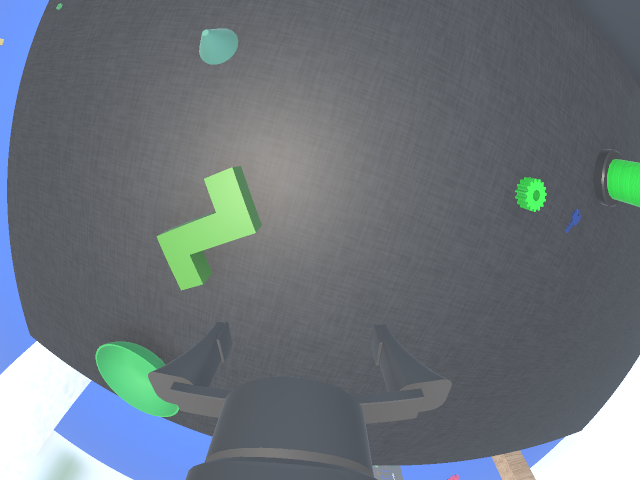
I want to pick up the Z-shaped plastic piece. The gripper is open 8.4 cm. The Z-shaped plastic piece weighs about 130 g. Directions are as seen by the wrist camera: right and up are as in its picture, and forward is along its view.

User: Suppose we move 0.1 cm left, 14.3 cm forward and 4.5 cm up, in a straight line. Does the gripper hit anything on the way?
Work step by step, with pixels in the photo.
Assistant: Path of the gripper's tip: (300, 336) to (308, 250)
Height above the table: 13.6 cm to -1.3 cm
After 13.6 cm, a finger hits the table at (350, 247).
Answer: Yes.

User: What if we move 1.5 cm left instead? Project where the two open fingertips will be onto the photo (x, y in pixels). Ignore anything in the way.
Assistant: (208, 331) and (347, 336)

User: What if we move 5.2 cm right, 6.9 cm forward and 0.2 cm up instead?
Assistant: (318, 305) and (416, 302)
